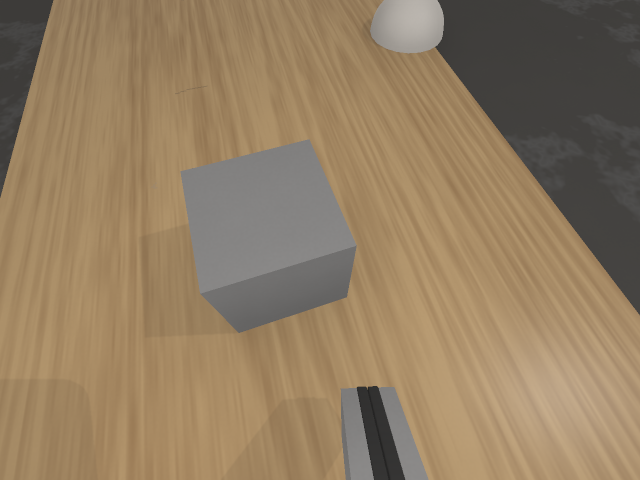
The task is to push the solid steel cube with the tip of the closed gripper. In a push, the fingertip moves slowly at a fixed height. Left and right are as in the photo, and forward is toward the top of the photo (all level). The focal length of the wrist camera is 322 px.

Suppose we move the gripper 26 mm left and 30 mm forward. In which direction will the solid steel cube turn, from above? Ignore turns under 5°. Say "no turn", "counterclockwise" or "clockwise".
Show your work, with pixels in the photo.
The push goes from (366, 408) to (265, 286).
In the photo, it goes mostly up.
The center of mass is at (272, 240).
The push's line passes left of the center of mass.
Pushing up, left of the center of mass, turns it clockwise.
Answer: clockwise

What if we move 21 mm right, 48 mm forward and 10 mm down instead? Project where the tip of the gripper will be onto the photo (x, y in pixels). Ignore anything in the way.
(416, 244)
